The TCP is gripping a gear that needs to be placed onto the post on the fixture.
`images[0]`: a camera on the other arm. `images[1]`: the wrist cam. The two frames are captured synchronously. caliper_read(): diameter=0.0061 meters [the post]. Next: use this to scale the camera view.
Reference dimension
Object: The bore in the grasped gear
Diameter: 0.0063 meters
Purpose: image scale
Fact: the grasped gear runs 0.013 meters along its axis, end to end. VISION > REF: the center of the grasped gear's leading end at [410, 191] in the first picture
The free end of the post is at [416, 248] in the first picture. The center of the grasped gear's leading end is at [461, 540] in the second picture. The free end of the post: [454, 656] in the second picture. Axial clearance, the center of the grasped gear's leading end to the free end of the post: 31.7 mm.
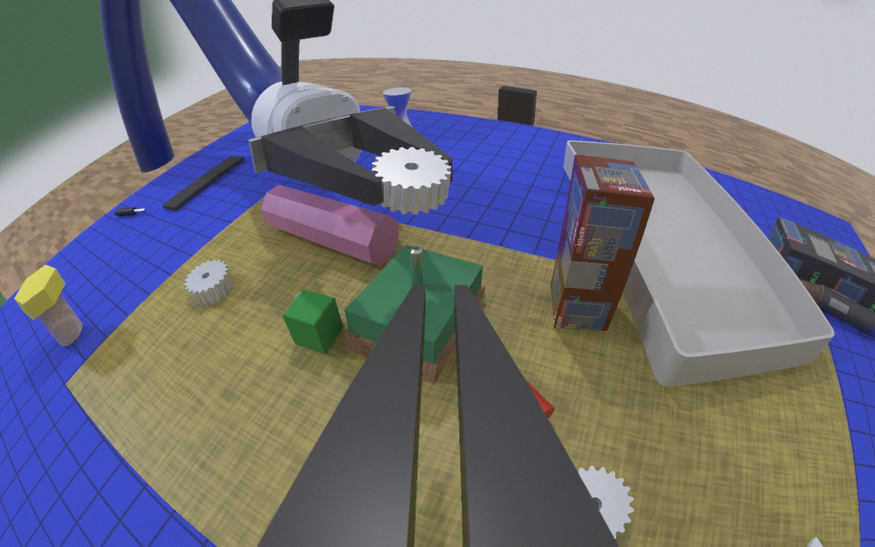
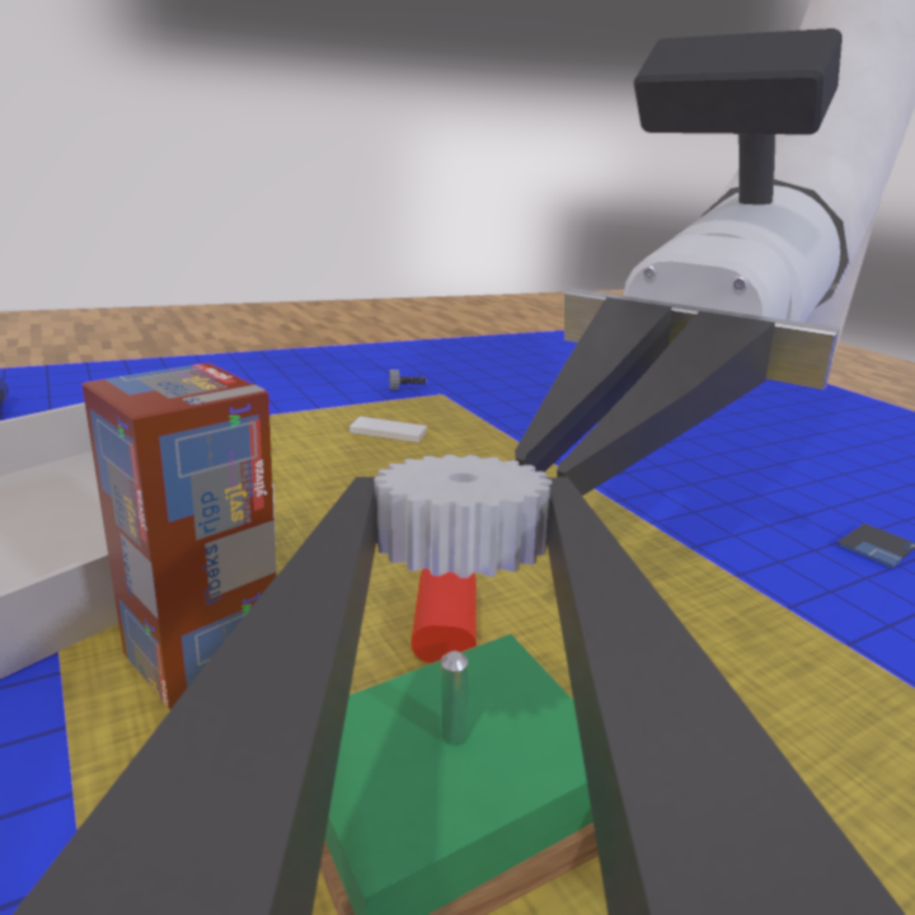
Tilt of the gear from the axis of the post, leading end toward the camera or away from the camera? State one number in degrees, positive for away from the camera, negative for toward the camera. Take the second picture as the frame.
-10.6
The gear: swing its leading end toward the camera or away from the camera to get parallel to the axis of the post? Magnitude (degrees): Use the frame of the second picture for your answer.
10.6° away
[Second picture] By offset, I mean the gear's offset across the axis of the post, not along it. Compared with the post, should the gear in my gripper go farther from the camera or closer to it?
It should go farther from the camera.
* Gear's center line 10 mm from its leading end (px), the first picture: [411, 172]
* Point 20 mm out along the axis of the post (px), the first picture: [415, 213]
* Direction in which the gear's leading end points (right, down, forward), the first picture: [-0.09, 0.68, 0.73]
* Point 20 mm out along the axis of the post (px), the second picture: [454, 583]
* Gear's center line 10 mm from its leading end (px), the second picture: [462, 494]
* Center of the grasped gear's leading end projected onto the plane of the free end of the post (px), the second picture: [460, 661]
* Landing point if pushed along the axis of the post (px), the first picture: [412, 248]
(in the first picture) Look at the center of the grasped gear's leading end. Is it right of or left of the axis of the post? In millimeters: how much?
2 mm left
